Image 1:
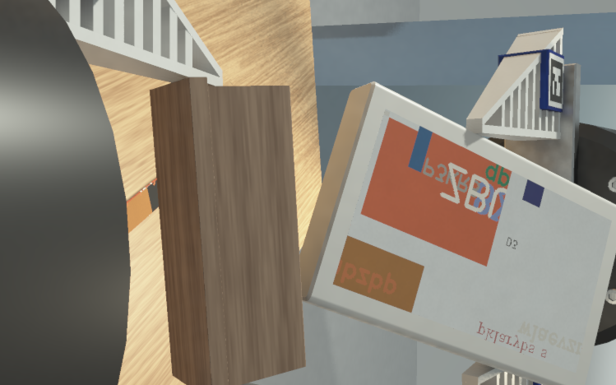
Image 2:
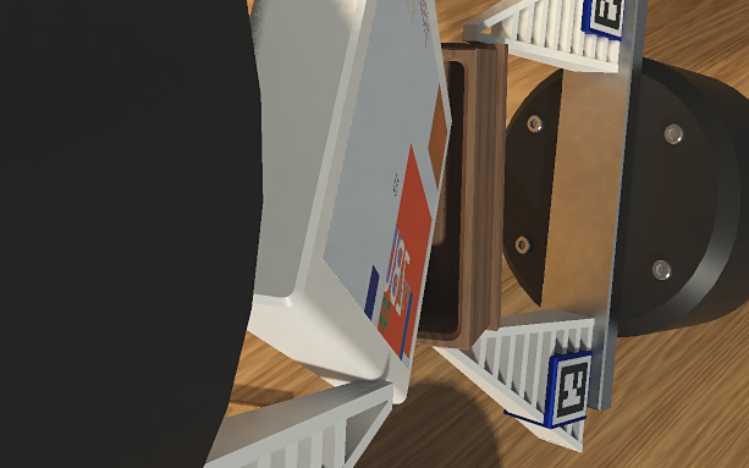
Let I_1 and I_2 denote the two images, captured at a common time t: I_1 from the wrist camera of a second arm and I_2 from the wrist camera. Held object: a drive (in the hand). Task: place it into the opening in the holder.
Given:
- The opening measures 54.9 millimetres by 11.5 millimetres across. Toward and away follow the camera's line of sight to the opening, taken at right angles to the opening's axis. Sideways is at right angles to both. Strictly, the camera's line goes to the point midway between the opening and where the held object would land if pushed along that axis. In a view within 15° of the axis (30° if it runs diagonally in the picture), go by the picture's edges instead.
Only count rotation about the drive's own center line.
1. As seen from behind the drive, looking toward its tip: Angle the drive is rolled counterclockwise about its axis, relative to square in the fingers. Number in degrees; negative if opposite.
-5
